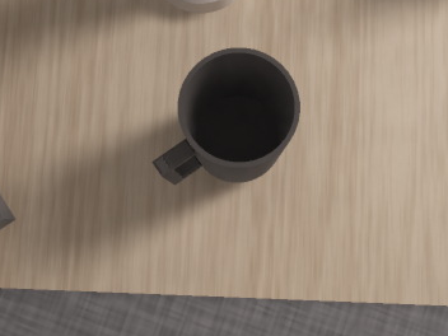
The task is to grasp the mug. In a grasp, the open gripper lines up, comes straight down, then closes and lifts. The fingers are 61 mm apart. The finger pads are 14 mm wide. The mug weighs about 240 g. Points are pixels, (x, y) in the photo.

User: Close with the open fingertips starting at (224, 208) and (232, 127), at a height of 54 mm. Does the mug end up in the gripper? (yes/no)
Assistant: yes
